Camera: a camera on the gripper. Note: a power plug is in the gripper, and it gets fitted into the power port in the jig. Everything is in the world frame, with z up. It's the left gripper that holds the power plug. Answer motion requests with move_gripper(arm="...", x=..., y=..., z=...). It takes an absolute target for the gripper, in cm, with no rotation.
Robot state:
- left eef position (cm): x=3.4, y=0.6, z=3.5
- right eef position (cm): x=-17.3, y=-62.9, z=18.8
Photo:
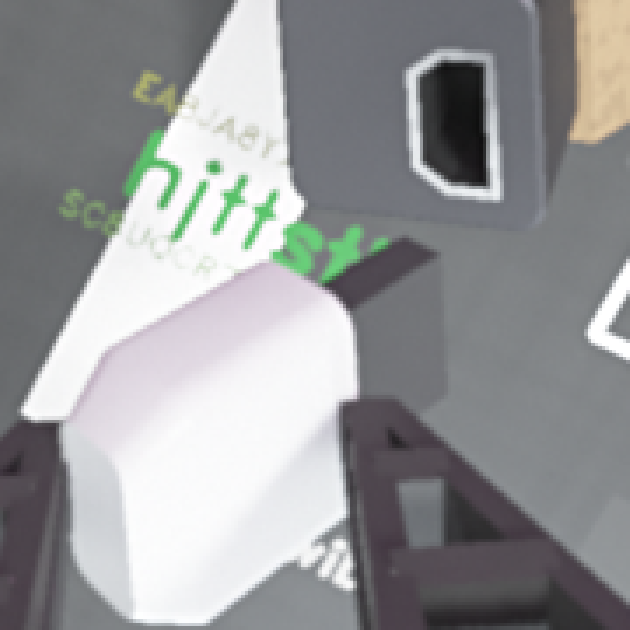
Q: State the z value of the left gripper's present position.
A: 3.5
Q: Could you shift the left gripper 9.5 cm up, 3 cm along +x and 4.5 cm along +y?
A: move_gripper(arm="left", x=6.4, y=5.1, z=13.0)
